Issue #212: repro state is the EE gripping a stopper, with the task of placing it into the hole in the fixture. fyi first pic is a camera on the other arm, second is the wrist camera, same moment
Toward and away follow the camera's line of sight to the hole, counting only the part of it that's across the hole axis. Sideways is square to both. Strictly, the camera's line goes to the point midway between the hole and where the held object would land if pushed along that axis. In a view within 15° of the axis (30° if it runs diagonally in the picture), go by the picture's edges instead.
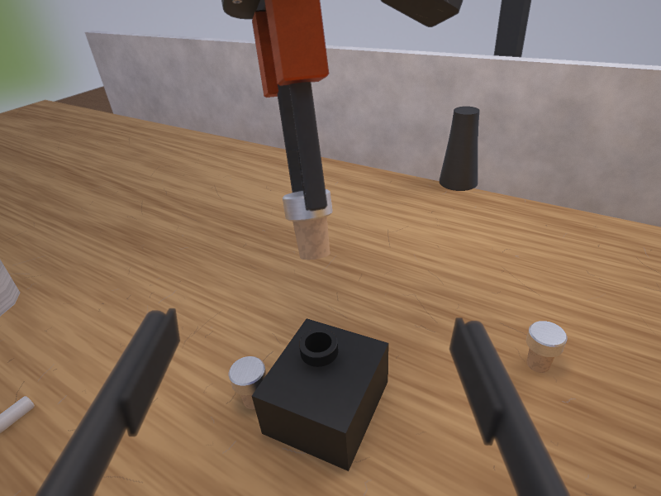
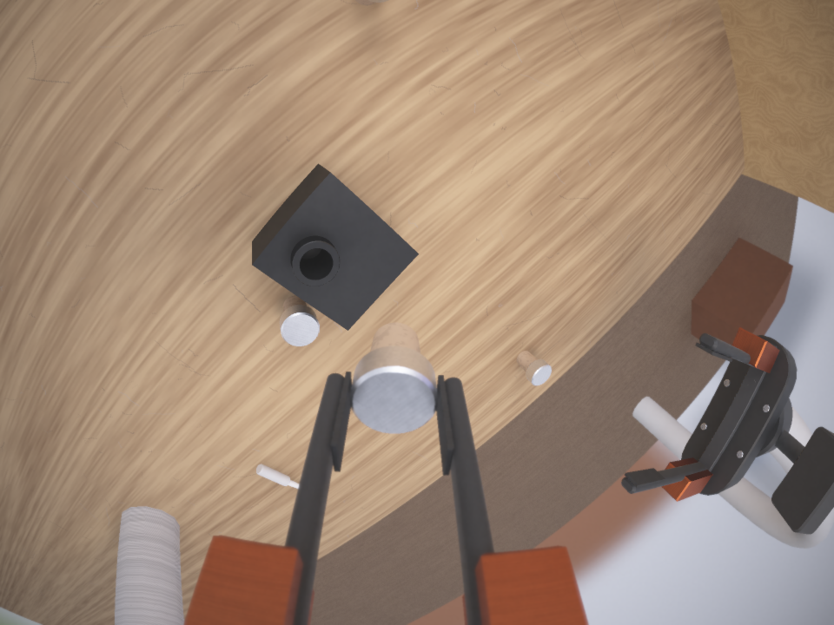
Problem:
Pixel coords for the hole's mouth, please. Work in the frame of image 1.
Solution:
(318, 342)
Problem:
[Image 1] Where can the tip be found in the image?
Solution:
(315, 255)
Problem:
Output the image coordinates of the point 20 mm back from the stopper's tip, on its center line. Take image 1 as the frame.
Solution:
(309, 218)
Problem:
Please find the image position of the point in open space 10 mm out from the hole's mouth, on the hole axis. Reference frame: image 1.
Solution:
(317, 331)
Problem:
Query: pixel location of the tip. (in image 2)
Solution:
(395, 342)
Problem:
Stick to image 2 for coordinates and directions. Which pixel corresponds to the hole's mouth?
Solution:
(316, 264)
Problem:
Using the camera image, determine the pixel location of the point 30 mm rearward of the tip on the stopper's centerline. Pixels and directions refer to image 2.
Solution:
(394, 396)
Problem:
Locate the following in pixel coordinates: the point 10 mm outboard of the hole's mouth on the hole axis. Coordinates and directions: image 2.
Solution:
(319, 271)
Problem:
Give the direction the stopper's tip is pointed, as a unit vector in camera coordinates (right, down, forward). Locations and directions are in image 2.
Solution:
[-0.01, -0.46, 0.89]
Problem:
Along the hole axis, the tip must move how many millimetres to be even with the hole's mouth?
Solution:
83 mm
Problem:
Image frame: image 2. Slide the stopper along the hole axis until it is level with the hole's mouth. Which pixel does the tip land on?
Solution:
(343, 260)
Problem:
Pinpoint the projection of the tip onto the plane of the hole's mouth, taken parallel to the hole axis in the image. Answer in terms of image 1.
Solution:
(325, 357)
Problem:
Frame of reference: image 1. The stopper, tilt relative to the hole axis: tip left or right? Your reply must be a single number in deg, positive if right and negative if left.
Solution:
+2
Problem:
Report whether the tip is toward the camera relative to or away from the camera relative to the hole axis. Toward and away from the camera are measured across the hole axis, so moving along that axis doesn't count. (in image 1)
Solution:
Toward
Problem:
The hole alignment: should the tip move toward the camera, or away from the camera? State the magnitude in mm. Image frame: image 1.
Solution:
Away, 14 mm
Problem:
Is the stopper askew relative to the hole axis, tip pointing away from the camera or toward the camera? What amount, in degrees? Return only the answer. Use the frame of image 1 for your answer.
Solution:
Toward, 21°
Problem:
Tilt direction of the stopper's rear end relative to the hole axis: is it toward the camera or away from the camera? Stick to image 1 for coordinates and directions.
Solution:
Away
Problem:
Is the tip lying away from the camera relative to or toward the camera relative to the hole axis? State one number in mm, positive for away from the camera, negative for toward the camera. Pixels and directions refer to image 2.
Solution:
+5
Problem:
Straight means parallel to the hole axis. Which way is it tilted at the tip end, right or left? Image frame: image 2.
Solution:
right
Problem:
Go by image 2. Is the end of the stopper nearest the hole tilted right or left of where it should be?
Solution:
right
